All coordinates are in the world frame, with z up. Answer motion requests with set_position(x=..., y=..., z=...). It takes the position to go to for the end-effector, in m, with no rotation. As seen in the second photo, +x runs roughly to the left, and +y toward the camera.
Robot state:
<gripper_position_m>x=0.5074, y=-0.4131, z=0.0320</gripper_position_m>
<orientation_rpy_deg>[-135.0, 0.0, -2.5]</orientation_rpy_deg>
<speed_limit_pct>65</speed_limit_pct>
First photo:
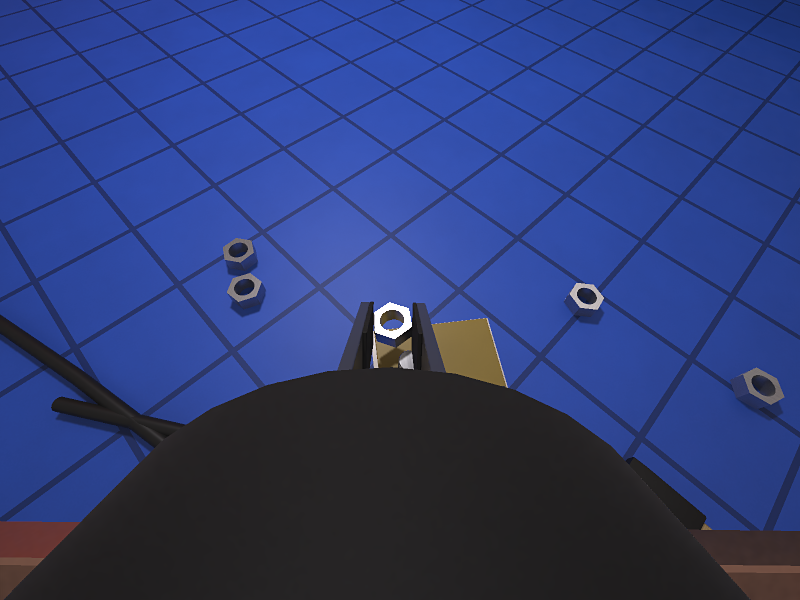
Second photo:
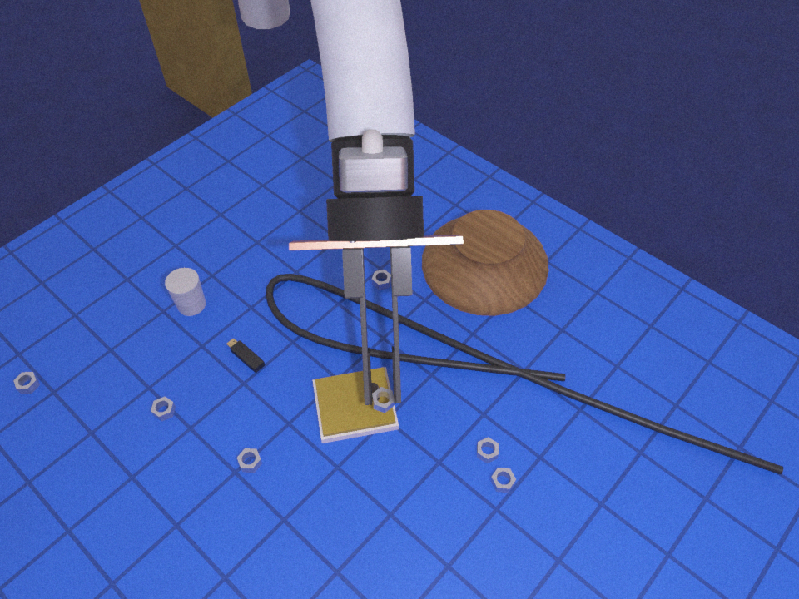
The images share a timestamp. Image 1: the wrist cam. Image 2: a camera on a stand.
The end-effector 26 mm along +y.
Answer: set_position(x=0.5074, y=-0.3871, z=0.0320)
